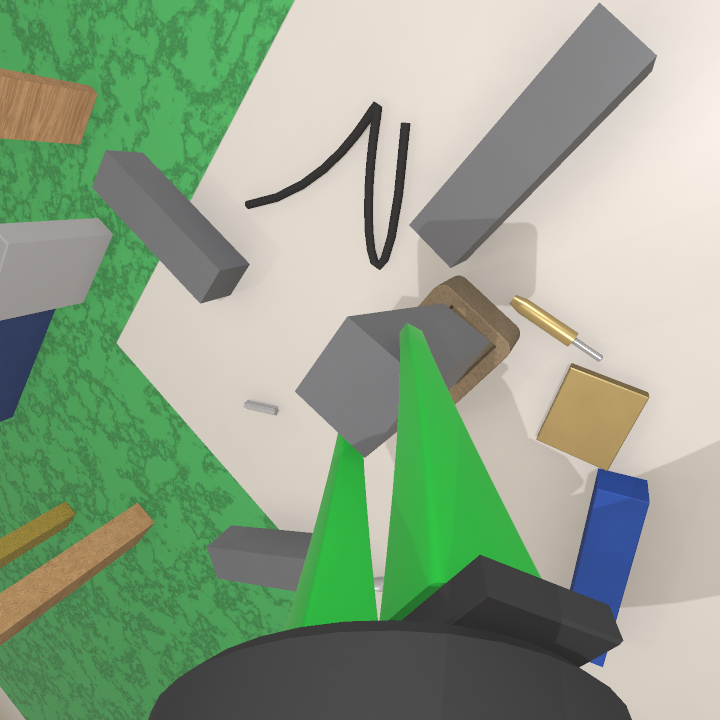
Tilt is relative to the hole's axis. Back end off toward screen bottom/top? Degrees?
Toward screen top, 10°

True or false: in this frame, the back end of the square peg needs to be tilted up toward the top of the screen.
False

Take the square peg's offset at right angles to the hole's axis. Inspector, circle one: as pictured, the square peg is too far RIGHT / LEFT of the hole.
Left

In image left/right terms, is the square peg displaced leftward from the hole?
Yes

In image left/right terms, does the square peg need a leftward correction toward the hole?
No

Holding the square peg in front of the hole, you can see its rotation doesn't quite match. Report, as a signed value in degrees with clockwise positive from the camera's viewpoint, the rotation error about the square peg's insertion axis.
-5 degrees

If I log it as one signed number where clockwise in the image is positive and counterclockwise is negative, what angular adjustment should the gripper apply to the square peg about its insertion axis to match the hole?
5°

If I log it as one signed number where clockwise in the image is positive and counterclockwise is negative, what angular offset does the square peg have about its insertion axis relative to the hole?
-5°

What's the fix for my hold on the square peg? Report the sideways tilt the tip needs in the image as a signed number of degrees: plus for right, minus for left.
2°

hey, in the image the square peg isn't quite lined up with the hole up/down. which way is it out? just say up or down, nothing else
up

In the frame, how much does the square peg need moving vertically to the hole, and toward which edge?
2.4 mm, toward the bottom edge

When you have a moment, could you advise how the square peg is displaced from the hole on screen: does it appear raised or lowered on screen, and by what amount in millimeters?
Raised, 2.4 mm
